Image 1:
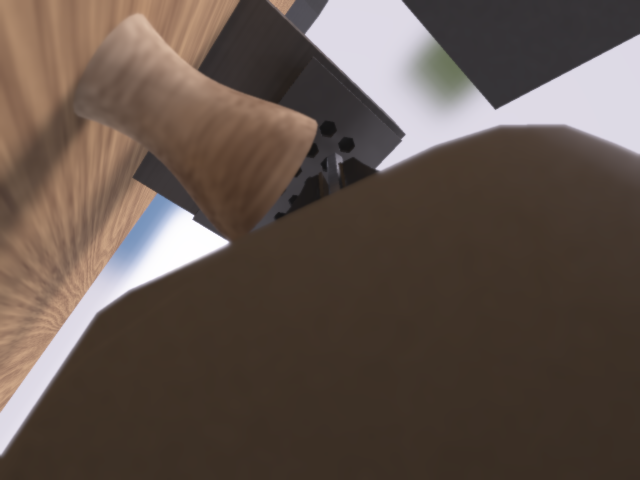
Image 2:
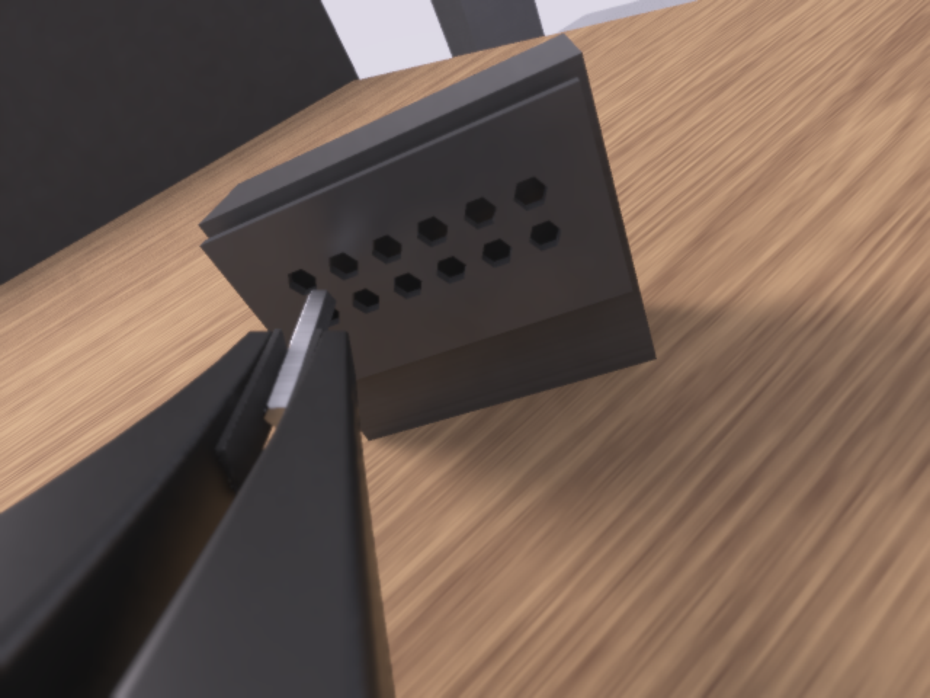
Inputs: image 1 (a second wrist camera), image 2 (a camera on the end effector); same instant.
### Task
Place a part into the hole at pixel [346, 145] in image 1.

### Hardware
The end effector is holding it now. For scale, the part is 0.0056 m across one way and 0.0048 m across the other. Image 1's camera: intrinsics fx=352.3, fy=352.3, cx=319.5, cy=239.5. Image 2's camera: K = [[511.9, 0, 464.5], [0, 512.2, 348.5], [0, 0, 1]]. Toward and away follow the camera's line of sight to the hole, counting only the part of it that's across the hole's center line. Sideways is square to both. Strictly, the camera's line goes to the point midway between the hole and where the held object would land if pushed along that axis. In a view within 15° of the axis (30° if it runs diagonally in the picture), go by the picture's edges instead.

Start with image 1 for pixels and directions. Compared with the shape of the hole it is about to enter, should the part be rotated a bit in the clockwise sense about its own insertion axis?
No
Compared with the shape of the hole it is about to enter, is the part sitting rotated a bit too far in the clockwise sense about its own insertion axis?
Yes
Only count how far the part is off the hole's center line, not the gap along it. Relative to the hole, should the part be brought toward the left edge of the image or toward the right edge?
It should be brought toward the right edge.
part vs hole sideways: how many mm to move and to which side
5.5 mm, right
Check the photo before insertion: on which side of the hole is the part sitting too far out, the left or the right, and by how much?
The left, 5.5 mm
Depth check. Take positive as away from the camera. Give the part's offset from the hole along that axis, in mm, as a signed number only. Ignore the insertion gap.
+1.3
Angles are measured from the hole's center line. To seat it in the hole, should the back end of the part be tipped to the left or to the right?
right
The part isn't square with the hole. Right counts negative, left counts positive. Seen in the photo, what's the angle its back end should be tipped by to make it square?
-3°
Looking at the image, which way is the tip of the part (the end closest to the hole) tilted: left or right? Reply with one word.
right
